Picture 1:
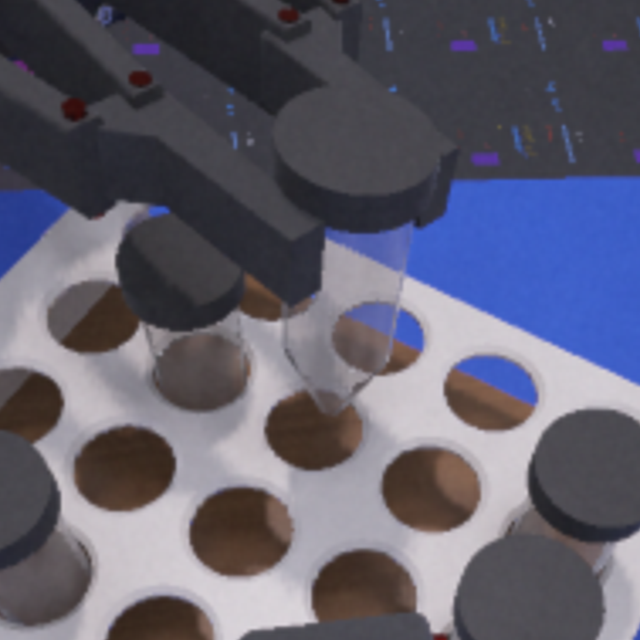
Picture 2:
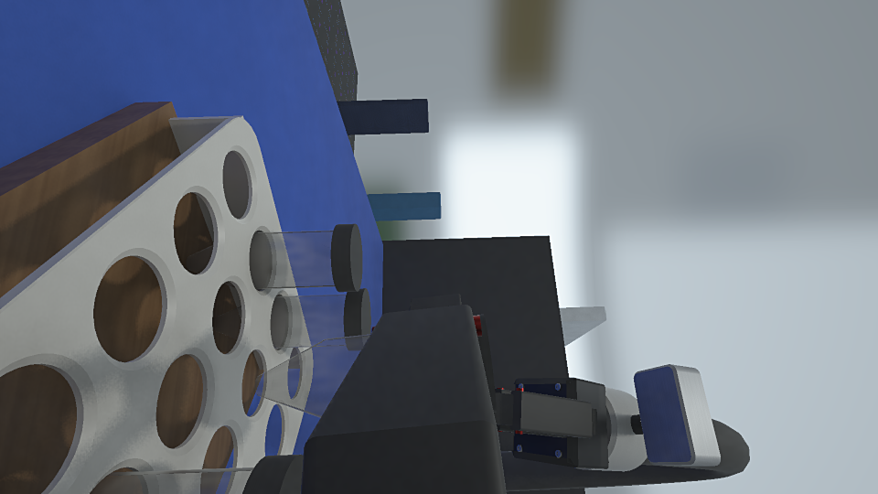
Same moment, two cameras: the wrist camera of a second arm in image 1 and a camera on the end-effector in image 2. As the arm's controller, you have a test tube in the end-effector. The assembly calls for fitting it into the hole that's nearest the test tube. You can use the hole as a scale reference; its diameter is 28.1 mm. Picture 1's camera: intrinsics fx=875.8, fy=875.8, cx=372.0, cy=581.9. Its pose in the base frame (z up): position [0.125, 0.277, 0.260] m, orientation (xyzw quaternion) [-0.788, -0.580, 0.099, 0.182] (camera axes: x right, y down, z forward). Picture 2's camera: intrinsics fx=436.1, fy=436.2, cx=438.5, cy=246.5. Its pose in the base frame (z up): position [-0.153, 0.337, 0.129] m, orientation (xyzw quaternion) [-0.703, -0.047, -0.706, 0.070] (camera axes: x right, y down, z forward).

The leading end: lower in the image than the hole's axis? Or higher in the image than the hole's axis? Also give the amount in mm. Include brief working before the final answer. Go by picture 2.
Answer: Leading end at [259, 385], hole at [188, 399]
Gap along the axis ≈ 19.0 mm
Pushed straight in, it lands at [202, 387]
Its miss has a component of 11.7 px toward the top of the picture
Scale that way ≈ 3.29 px/mm
Offset = 11.7 / 3.29 = 3.6 mm
So: higher, 3.6 mm
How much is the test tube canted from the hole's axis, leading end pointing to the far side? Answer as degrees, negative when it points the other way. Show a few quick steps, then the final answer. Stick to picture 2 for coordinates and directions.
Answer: If it were straight, the test tube would be seen about 68° from end-on
It's seen about 65° from end-on
Its rear end leans 68 - 65 = 3° to the near side, so its leading end points to the far side
So: 3
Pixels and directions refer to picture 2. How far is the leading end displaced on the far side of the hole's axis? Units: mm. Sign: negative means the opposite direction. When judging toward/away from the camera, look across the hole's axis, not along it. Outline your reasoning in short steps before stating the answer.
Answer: Picture 2: leading end at [259, 385], hole at [188, 399]
Picture 1: leading end at [330, 405], hole at [313, 425]
Let g be the gap along the axis, d the offset away from picture 2's camera, and s the offset downward in picture 2
s ≈ -3.6 mm
In picture 2 it looks 20.1 mm out along the axis: 0.88 g + 0.48 d + 0.01 s = 20.1
In picture 1 it looks 5.0 mm out along the axis: 0.56 g - 0.82 d - 0.11 s = 5.0
Solving: g = 18.9 mm, d = 7.3 mm
So: 7.3
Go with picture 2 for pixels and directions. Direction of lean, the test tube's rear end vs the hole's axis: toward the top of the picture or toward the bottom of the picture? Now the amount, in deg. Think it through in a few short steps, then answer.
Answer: Leading end at [259, 385]
50 mm back along its center line: [408, 370]
If it were straight, that would be at [409, 380]
The difference has a component of 10.0 px toward the top of the picture
At about 3.14 px/mm, that's 10.0 / 3.14 = 3.2 mm
Its rear end leans asin(3.2 / 50) = 4° that way, so its leading end points toward the bottom of the picture
So: up, 4°
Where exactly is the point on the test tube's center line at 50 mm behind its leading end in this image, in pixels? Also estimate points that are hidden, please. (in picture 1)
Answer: [346, 253]
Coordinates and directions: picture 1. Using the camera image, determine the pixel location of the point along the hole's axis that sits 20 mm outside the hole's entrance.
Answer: [313, 381]
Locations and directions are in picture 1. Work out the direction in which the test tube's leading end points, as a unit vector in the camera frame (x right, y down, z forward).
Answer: [-0.11, 0.46, 0.88]
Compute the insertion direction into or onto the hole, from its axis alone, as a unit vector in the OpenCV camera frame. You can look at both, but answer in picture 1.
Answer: [-0.06, 0.40, 0.91]
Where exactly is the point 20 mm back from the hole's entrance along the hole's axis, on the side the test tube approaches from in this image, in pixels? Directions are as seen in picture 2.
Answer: [252, 397]
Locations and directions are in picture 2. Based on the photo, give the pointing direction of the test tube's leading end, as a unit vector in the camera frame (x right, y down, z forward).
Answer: [-0.99, 0.11, 0.03]
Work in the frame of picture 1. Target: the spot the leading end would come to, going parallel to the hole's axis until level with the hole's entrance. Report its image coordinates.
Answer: [330, 445]
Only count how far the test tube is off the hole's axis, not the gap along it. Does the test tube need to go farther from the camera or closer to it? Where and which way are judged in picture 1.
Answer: Farther from the camera, by 6.6 mm.
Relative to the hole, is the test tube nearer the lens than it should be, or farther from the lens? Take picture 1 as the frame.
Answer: Nearer
